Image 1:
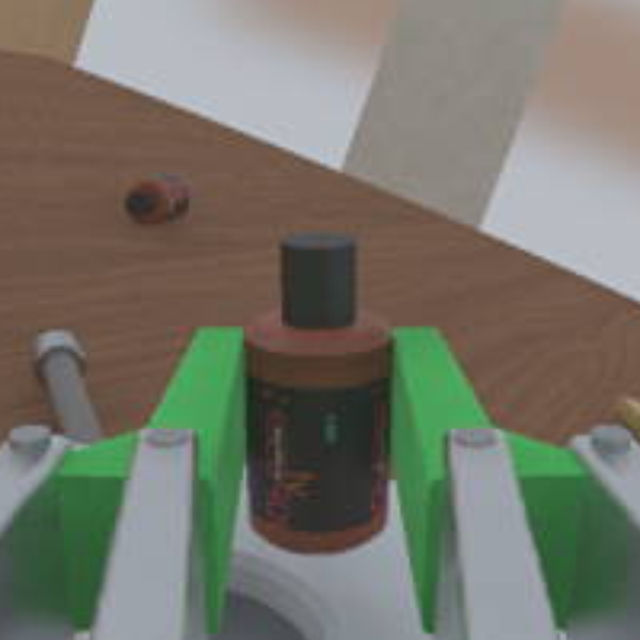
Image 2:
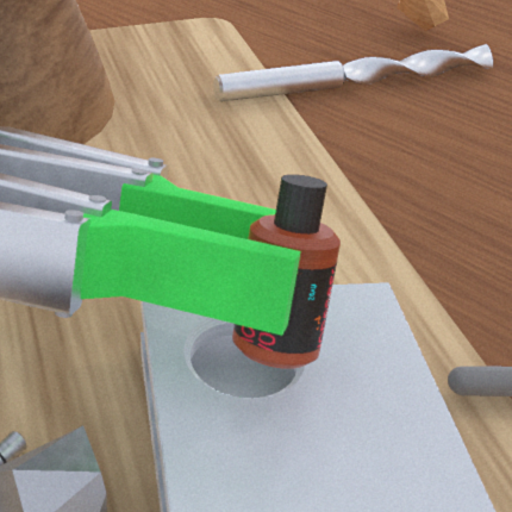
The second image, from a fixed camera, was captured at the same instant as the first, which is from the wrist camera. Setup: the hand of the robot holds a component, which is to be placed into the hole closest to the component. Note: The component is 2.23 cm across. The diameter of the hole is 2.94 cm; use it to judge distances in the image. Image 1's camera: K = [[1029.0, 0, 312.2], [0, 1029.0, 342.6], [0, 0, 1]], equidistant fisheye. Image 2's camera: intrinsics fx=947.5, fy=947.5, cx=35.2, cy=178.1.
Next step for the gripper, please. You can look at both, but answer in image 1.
Swing the component's top 19 degrees to the right and 3 degrees away from the viewer, pivoting on its lower end. Shift the component 7.0 mm to the left and 10.7 mm toward the viewer. Then slide it straight in.
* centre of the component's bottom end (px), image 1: (318, 528)
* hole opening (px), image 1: (240, 604)
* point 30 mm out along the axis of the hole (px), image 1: (303, 437)
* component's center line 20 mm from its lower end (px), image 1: (318, 412)
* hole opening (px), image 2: (243, 353)
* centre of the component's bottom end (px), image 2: (274, 351)
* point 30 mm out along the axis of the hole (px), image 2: (251, 270)
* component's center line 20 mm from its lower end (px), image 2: (286, 280)
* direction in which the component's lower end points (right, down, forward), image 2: [-0.09, 0.95, 0.28]
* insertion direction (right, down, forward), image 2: [0.05, 0.83, 0.56]
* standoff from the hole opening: 12.0 mm
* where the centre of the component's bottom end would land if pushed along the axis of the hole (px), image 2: (270, 384)
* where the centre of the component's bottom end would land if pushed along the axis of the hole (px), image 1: (293, 588)
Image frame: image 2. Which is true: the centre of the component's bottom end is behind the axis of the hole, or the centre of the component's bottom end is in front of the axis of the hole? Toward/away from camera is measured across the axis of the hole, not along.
in front
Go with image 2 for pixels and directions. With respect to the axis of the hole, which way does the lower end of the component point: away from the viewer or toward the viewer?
toward
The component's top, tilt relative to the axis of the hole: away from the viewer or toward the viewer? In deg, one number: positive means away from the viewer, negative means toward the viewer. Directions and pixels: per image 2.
19
